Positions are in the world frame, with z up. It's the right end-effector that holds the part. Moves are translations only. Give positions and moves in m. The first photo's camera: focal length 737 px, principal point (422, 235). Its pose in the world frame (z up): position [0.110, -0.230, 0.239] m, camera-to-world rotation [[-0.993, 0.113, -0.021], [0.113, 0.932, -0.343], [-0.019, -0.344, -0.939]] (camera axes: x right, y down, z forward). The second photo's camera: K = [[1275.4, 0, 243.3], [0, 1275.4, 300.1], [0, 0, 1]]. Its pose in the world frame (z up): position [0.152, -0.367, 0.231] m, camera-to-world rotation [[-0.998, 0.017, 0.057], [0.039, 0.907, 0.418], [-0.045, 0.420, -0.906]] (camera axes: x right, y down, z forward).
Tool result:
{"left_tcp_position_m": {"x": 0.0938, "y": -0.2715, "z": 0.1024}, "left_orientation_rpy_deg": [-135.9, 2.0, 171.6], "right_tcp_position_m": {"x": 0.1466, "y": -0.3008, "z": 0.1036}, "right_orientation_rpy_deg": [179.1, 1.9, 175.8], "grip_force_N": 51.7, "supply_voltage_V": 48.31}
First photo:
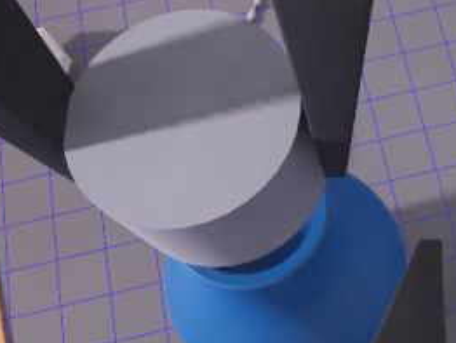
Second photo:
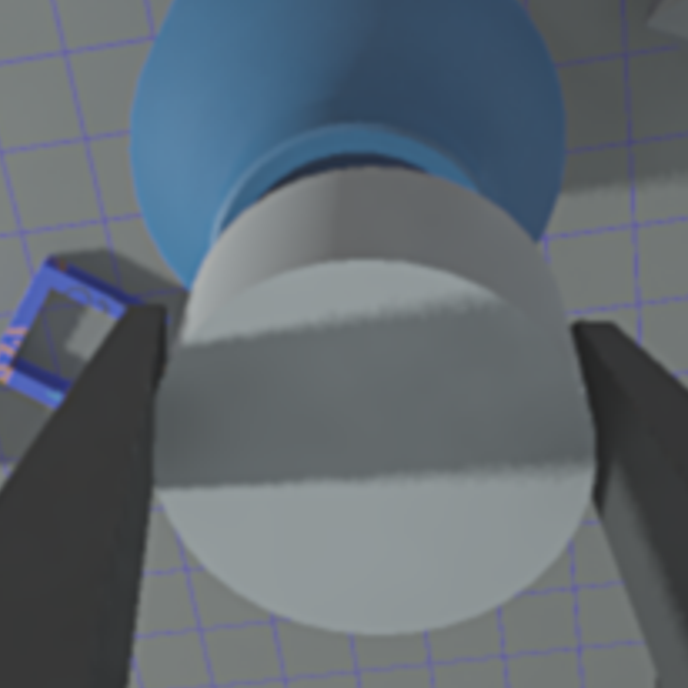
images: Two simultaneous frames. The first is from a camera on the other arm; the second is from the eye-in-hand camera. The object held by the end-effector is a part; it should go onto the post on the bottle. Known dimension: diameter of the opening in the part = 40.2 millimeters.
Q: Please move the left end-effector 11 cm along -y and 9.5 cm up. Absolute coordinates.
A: {"x": 0.0938, "y": -0.3815, "z": 0.1974}

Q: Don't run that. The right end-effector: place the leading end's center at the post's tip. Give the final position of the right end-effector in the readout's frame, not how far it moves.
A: {"x": 0.1478, "y": -0.3005, "z": 0.0807}
